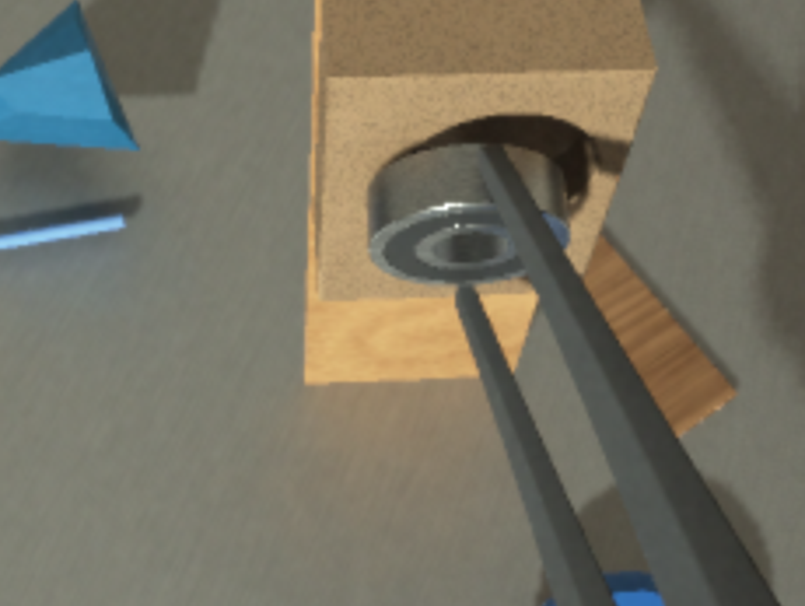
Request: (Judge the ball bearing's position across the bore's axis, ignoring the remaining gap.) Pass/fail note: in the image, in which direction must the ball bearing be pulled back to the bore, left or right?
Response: Right

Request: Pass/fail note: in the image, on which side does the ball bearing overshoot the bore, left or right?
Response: Left

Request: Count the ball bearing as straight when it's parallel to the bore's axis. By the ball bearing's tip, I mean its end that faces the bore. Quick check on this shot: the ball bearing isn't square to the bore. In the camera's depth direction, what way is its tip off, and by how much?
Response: Toward the camera, 7°

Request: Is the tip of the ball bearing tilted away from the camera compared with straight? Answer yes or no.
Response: no

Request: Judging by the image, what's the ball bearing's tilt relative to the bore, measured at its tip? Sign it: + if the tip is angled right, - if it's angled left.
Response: 3°

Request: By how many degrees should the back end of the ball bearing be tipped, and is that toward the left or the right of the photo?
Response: 3°, toward the right.

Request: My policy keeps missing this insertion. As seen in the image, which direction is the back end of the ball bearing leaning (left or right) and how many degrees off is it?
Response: Left, 3 degrees
